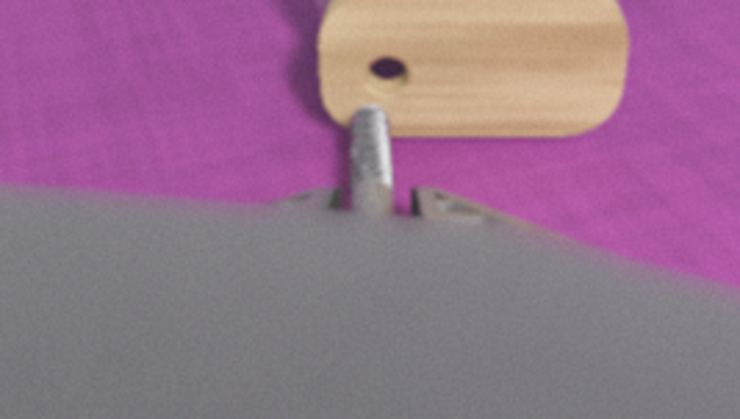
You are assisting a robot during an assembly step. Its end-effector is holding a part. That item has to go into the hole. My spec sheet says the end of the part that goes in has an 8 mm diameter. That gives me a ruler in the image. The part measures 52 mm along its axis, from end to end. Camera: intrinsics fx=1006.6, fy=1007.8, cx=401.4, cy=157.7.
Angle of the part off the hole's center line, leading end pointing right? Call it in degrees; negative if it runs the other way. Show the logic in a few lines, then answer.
Leading end at [369, 119]
30 mm back along its center line: [372, 209]
If it were straight, that would be at [365, 206]
The difference has a component of 7.2 px right
At about 5.54 px/mm, that's 7.2 / 5.54 = 1.3 mm
Its tail end leans asin(1.3 / 30) = 2° that way, so its leading end points left
=> -2

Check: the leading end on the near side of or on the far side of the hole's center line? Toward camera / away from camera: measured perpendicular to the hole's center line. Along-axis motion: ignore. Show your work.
Leading end at [369, 119], hole at [387, 77]
Gap along the axis ≈ 4.9 mm
Pushed straight in, it lands at [370, 107]
Its miss has a component of 31.1 px to the far side
Scale that way ≈ 4.2 px/mm
Offset = 31.1 / 4.2 = 7.4 mm
=> Far side
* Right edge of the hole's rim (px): [408, 78]
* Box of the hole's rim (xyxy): [366, 58, 407, 95]
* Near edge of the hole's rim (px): [387, 58]
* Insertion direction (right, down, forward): [0.00, -0.55, 0.83]
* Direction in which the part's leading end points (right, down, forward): [-0.04, -0.57, 0.82]
